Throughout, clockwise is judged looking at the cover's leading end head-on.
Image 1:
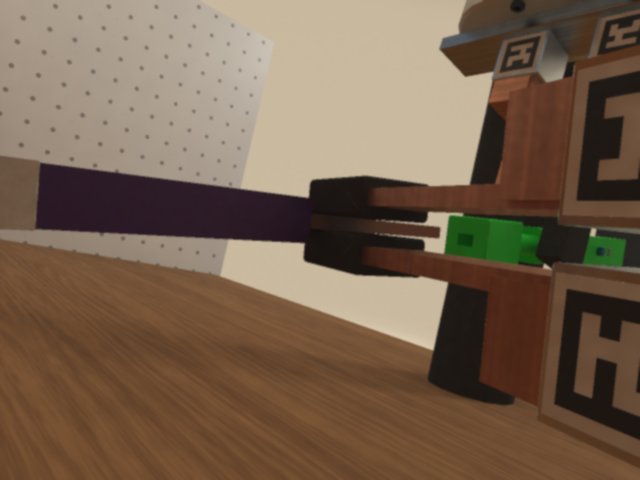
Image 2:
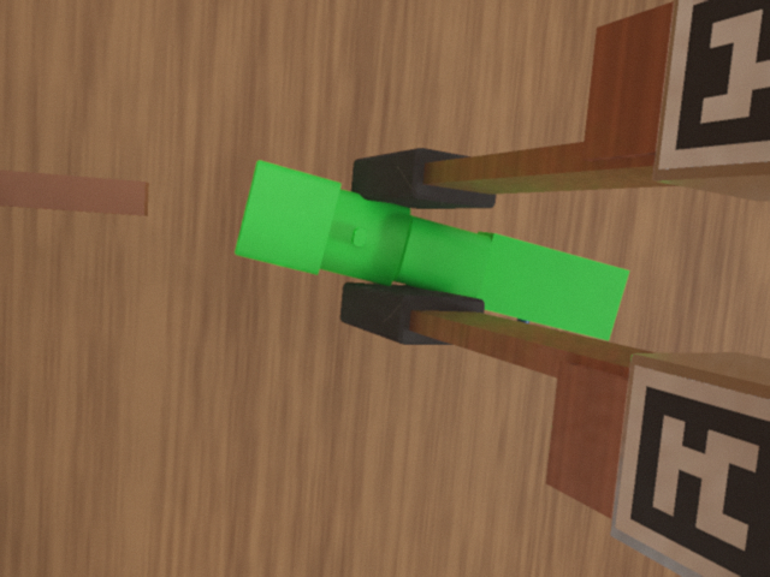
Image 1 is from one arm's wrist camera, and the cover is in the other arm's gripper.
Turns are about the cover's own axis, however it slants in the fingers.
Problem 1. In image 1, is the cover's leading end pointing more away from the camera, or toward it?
toward
